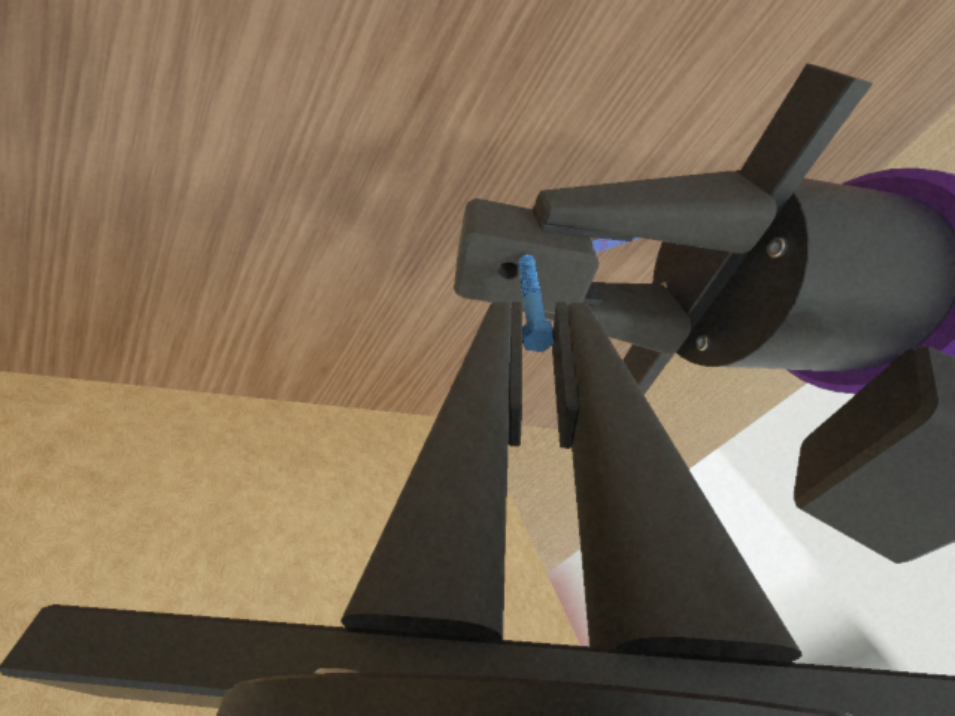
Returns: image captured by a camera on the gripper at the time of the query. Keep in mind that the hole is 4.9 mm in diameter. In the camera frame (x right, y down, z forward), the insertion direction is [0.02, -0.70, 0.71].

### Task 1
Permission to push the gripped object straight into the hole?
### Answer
Not yet. Shift the gripped object 4 mm left and 3 mm to the far side. Then guide it straight in.
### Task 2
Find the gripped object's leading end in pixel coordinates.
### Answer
[526, 261]
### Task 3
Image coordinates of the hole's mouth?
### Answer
[508, 271]
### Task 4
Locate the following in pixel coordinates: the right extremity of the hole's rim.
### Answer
[518, 270]
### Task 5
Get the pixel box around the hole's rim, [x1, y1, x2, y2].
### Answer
[498, 262, 518, 279]
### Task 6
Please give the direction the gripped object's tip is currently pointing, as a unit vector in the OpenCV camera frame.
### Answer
[0.00, -0.71, 0.70]
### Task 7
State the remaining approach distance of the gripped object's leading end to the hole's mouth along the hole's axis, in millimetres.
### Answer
1 mm
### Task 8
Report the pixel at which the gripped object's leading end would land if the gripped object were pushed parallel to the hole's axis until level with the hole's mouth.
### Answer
[526, 259]
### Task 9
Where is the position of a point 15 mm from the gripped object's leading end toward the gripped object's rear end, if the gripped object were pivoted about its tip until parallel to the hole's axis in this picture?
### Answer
[530, 298]
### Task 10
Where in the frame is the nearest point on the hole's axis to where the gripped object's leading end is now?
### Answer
[508, 273]
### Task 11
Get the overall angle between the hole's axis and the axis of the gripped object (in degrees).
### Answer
2
